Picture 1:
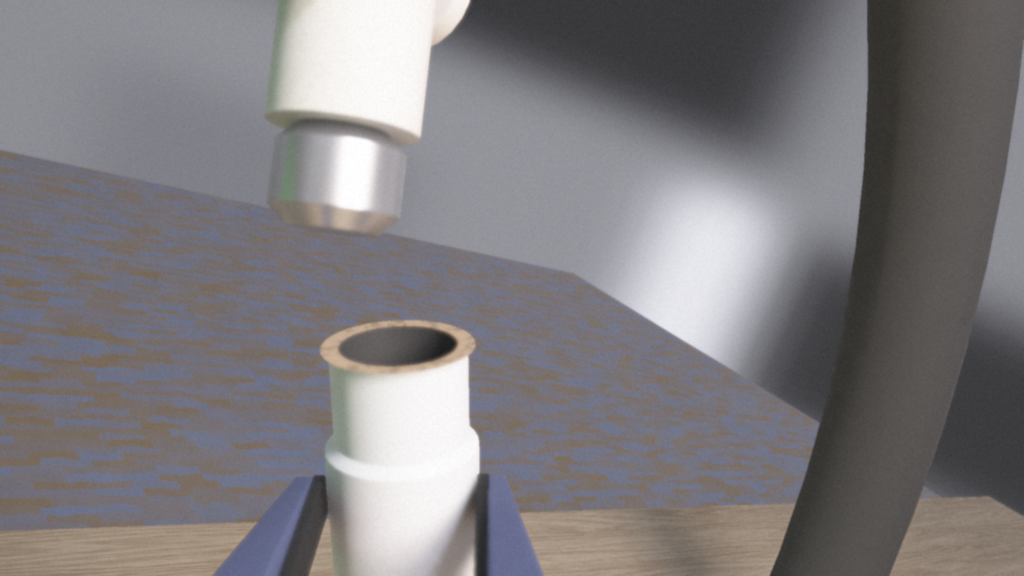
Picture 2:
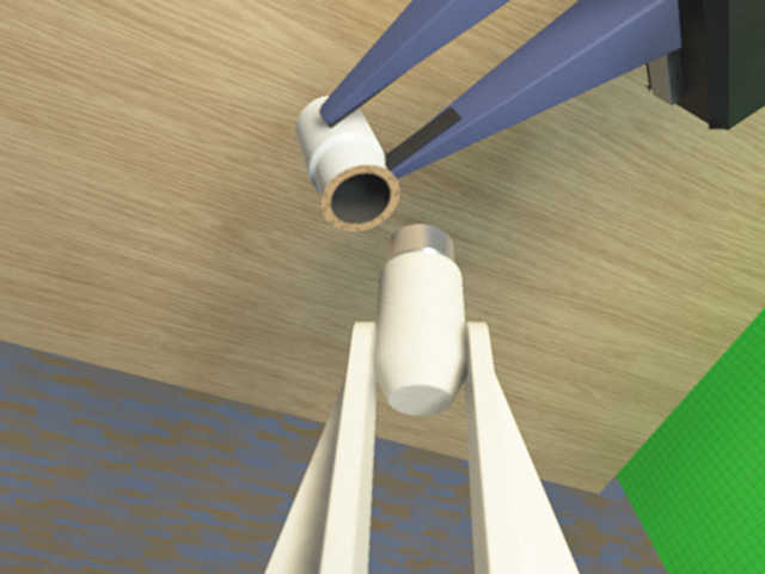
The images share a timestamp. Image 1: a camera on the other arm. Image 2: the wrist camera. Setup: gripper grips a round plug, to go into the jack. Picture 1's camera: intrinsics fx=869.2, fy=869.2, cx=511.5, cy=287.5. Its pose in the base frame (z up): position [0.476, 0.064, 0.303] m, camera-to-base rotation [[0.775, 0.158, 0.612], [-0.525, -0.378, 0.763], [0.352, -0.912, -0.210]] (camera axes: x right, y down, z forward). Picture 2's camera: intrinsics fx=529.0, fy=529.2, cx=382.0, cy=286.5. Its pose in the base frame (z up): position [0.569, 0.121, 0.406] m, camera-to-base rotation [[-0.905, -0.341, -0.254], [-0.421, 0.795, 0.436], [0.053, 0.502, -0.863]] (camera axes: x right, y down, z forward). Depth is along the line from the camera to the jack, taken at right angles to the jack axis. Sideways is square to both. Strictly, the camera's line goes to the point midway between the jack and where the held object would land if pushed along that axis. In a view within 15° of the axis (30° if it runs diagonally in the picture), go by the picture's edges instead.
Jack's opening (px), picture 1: (398, 345)
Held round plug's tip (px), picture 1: (331, 230)
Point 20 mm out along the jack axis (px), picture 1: (393, 215)
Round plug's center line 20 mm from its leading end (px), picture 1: (348, 85)
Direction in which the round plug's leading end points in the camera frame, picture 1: [-0.11, 0.99, -0.03]
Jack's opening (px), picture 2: (361, 199)
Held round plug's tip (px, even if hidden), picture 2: (419, 241)
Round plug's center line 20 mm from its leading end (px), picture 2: (420, 299)
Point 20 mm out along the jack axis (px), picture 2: (380, 244)
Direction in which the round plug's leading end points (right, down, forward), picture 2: [0.04, -0.76, 0.65]
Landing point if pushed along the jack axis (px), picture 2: (397, 198)
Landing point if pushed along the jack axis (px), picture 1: (339, 366)
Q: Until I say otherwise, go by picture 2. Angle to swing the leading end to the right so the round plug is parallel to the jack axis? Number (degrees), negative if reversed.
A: -19
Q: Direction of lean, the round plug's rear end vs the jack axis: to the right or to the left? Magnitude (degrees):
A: 19 degrees left
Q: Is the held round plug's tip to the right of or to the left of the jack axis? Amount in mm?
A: 9.7 mm right
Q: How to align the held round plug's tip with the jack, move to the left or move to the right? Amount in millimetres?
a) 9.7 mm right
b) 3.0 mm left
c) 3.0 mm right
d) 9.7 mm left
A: d
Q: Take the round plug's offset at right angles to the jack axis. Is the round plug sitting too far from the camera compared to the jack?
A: Yes
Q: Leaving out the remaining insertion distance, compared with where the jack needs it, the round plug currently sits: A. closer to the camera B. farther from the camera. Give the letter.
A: B
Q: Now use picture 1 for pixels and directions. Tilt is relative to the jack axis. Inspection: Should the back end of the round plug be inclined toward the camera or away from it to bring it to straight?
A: The back end should be inclined 17° toward the camera.
